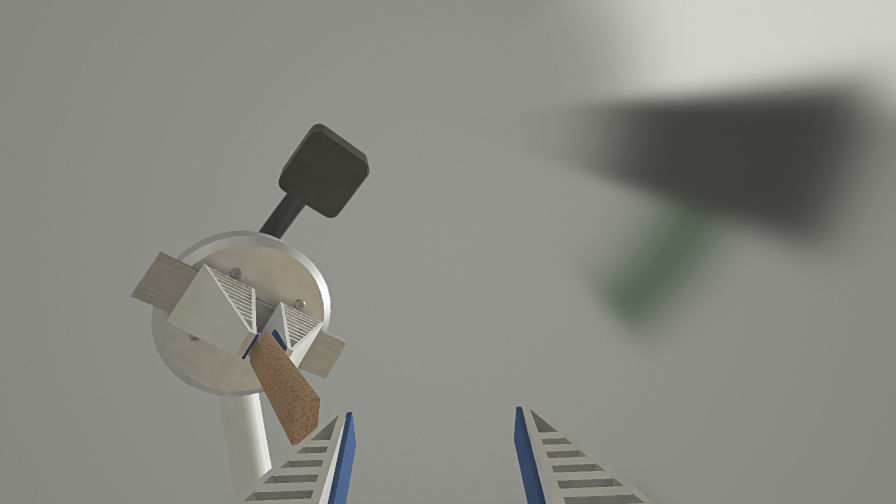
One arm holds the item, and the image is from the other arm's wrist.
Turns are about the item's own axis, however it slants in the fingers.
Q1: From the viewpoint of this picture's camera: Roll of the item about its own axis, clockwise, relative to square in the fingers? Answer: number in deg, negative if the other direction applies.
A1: -26
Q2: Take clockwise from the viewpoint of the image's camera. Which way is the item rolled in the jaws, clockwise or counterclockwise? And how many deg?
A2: 26° counterclockwise
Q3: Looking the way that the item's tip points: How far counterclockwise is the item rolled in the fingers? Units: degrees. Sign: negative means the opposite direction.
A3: -26
